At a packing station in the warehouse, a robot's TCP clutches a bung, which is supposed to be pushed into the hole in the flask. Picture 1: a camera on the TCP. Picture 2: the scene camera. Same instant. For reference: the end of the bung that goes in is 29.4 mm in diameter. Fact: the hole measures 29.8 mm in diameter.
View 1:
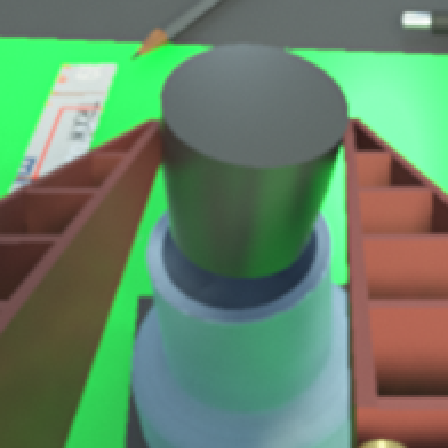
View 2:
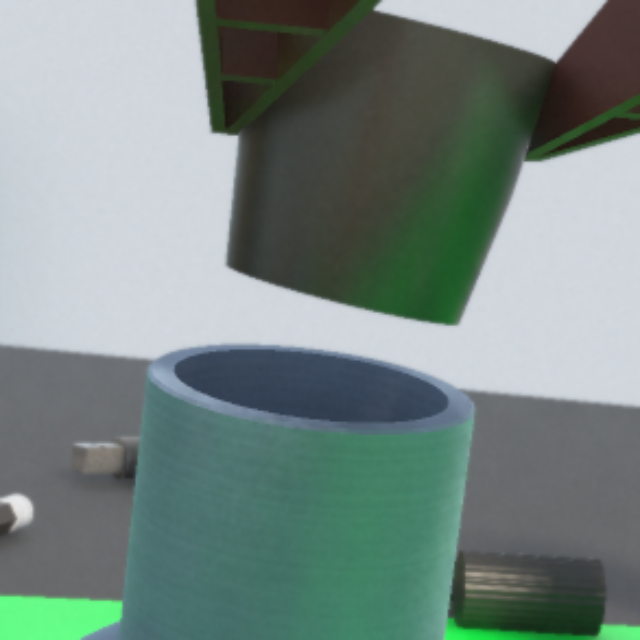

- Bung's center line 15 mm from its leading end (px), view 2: [377, 154]
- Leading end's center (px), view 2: [342, 293]

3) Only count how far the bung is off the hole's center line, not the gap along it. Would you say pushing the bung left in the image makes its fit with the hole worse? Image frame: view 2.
No

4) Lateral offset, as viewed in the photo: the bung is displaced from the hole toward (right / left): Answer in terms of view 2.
Right
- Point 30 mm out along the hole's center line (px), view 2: [344, 108]

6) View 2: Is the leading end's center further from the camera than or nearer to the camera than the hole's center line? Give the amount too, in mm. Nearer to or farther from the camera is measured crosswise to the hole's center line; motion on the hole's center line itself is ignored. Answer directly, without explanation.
4 mm nearer

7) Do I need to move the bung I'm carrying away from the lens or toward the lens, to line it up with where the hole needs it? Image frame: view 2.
I need to move it away from the lens.
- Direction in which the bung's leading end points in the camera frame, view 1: [-0.15, 0.78, 0.60]

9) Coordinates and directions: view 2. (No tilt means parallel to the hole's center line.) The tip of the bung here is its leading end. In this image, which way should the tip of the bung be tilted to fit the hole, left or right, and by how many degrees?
Right, 7 degrees

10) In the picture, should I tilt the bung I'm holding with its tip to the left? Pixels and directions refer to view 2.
No
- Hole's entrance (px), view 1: [239, 244]
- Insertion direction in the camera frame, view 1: [0.00, 0.74, 0.67]
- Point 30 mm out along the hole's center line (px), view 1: [228, 132]
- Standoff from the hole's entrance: 11 mm
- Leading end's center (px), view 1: [240, 223]

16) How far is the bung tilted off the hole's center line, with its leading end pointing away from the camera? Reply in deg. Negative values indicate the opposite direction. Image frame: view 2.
-6

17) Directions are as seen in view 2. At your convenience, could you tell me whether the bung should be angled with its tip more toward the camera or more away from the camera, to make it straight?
Away
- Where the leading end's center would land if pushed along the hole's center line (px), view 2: [329, 394]
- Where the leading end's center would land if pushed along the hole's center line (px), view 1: [244, 261]
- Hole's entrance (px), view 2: [311, 383]
